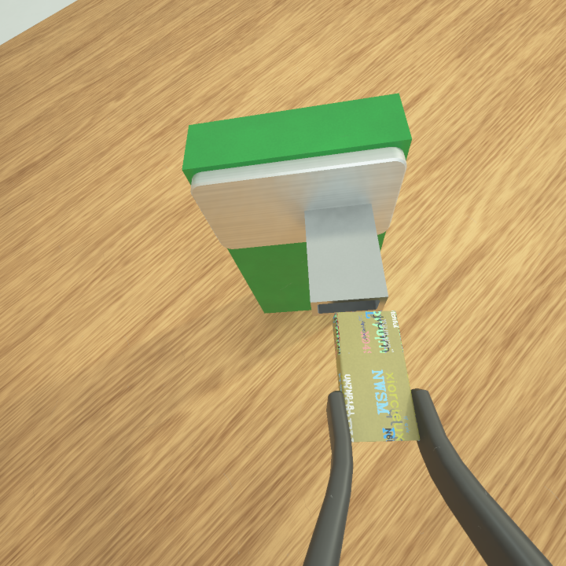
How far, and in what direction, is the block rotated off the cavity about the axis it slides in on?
7 degrees clockwise
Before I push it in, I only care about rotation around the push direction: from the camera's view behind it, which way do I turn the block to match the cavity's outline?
Counterclockwise
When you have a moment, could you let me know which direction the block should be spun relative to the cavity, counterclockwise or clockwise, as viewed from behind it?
Counterclockwise
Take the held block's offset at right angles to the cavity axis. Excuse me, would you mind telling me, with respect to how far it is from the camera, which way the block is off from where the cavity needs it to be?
Too far from the camera
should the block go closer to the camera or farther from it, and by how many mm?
closer to the camera, 2 mm
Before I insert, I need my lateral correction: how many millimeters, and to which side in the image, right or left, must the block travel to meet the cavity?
6 mm, left
